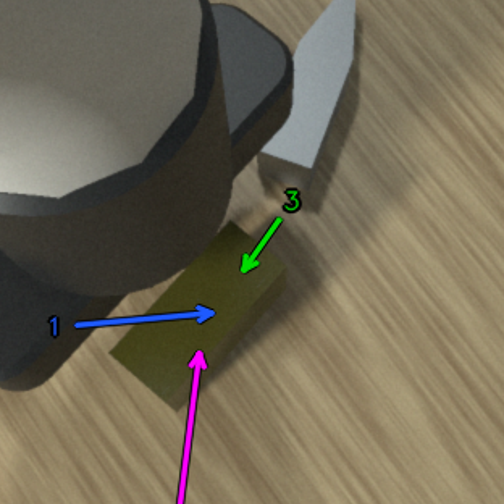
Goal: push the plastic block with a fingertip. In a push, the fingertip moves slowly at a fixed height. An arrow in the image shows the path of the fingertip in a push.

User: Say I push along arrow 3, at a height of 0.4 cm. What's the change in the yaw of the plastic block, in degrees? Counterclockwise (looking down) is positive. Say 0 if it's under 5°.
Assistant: 0

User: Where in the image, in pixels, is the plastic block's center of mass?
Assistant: (202, 319)
